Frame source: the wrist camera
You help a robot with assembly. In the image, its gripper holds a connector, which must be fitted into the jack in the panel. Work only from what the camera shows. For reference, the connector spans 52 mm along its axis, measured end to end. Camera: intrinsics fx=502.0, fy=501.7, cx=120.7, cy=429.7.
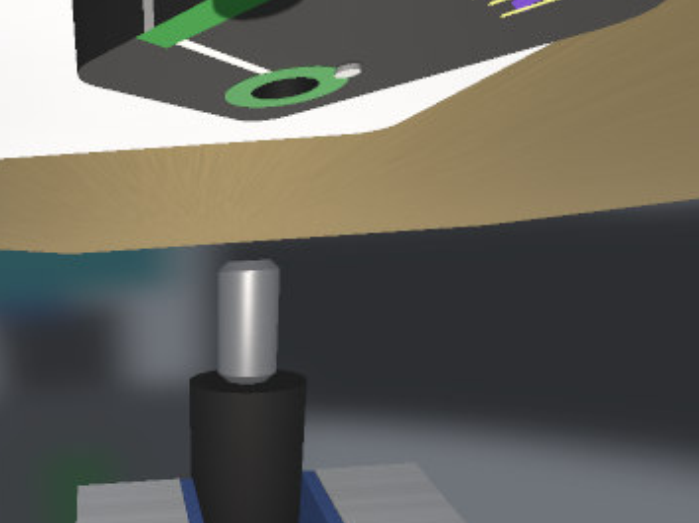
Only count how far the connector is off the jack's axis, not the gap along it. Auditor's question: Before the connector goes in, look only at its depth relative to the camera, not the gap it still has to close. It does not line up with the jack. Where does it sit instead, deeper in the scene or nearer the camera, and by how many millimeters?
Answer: Nearer the camera, 6.1 mm

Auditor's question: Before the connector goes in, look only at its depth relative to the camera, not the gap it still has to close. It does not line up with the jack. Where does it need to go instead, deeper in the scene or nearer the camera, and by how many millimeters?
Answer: Deeper in the scene, 6.1 mm

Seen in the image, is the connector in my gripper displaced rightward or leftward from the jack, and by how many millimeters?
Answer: Leftward, 2.8 mm

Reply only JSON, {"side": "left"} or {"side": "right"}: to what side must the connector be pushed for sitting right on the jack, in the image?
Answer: {"side": "right"}
